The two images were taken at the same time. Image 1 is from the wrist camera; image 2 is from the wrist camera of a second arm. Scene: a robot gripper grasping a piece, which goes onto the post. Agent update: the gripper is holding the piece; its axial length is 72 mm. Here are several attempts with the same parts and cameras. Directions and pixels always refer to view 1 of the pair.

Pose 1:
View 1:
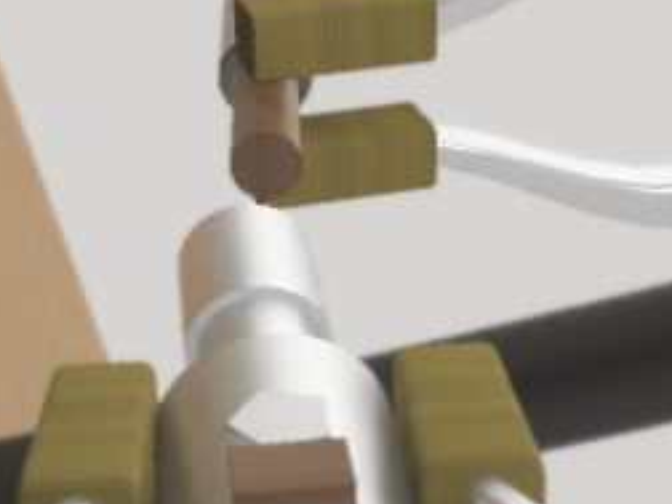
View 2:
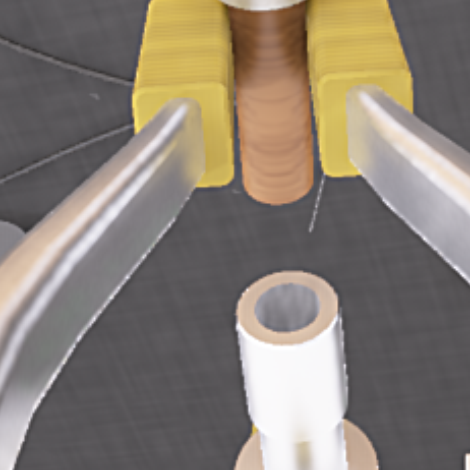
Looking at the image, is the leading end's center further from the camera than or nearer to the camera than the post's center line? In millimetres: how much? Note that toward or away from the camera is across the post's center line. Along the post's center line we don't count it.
0 mm

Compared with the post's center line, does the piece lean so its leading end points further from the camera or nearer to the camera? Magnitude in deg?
2° nearer
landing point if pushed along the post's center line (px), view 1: (247, 167)

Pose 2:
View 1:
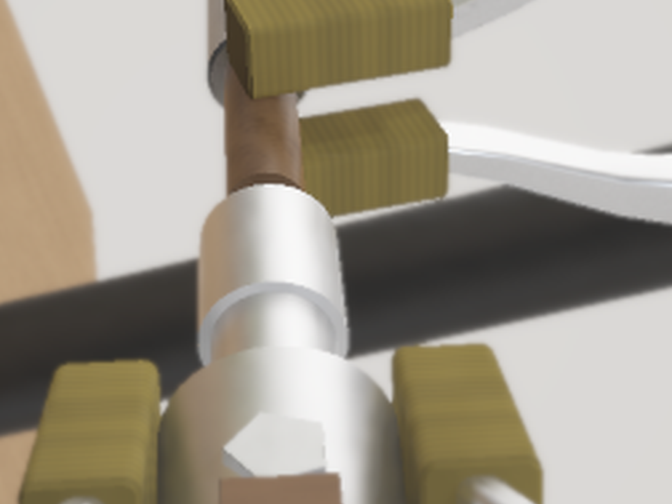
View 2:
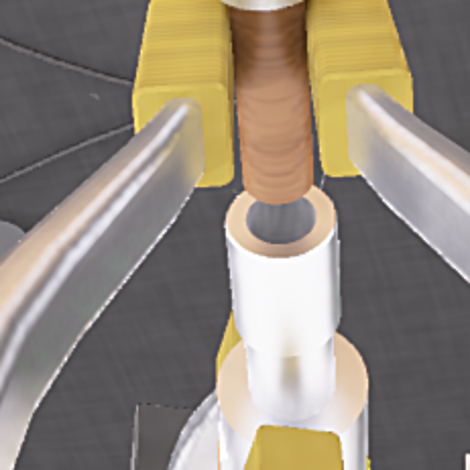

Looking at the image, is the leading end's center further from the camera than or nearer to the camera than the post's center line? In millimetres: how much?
0 mm

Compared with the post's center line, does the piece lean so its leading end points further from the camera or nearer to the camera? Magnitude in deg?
0°
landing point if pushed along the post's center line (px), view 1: (266, 207)

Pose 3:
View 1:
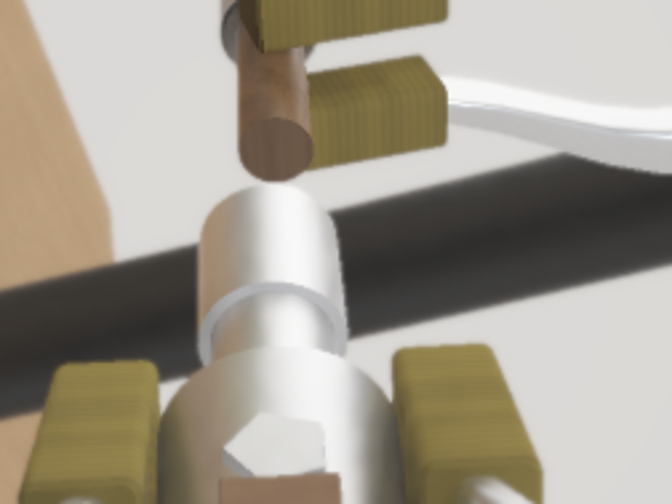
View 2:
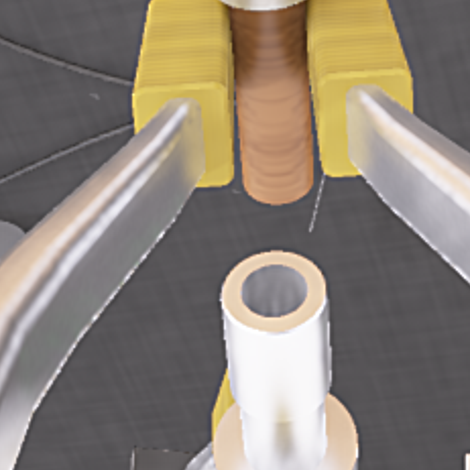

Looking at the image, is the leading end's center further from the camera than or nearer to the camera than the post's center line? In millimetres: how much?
2 mm nearer

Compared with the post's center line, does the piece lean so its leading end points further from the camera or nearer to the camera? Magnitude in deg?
0°
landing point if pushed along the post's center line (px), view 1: (263, 139)

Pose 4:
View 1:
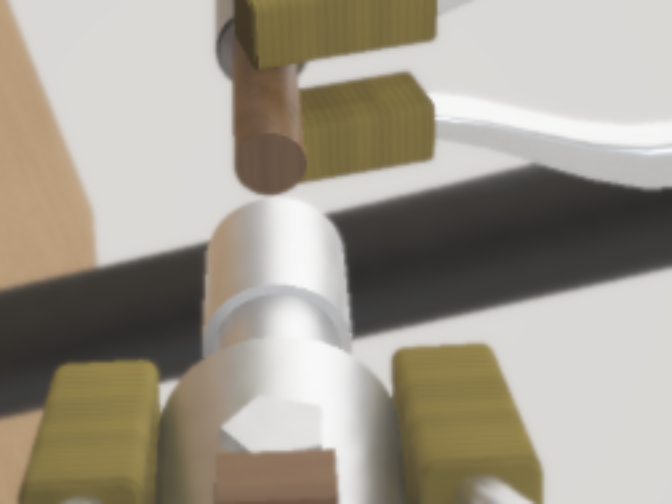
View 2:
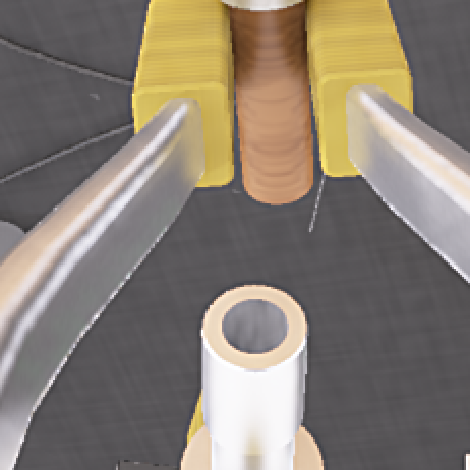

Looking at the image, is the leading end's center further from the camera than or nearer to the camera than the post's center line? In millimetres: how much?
5 mm nearer

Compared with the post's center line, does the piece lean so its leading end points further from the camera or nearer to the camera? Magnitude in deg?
4° further
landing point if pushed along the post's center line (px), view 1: (267, 132)

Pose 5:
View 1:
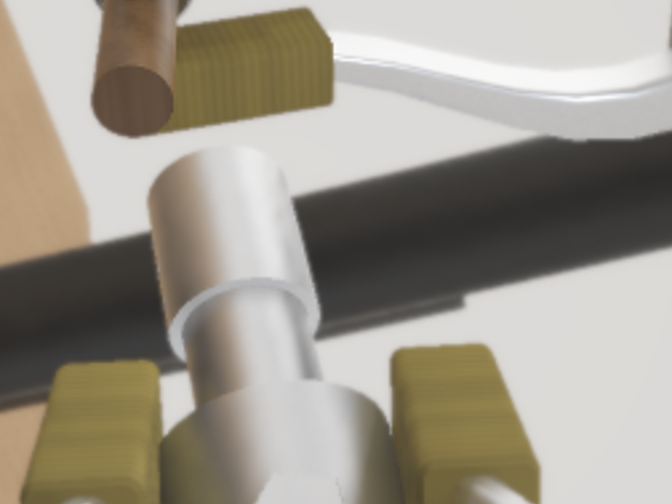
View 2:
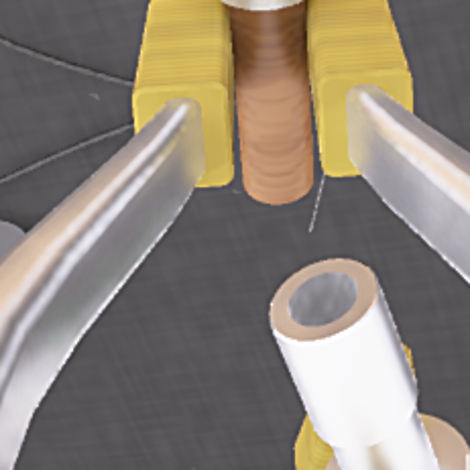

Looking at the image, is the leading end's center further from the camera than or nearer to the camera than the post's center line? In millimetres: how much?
4 mm further

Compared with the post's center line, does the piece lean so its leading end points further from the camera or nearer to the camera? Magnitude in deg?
14° nearer
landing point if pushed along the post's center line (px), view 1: (216, 134)

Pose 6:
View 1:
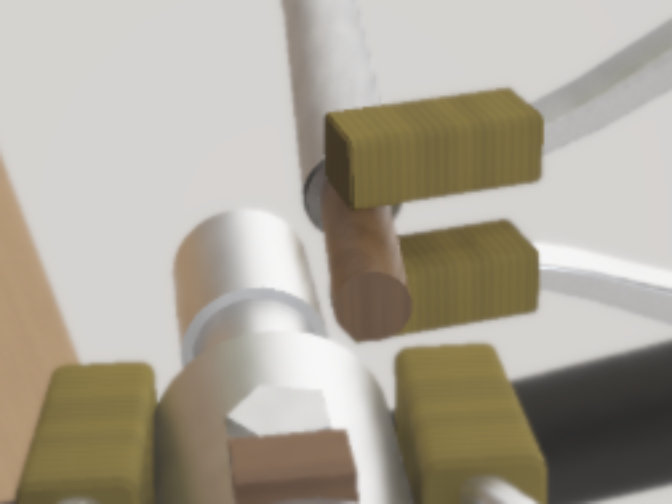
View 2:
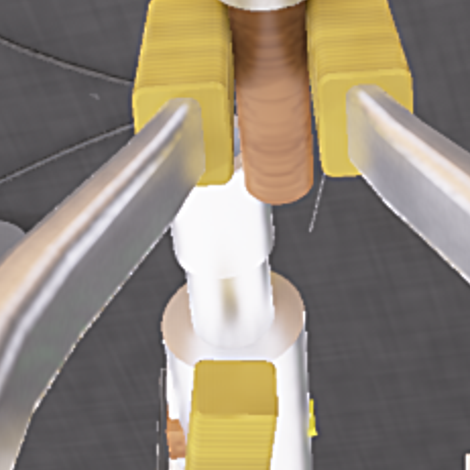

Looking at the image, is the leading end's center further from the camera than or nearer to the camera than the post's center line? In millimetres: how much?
10 mm nearer

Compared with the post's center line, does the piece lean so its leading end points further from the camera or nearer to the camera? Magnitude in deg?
1° nearer
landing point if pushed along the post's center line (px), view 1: (240, 244)
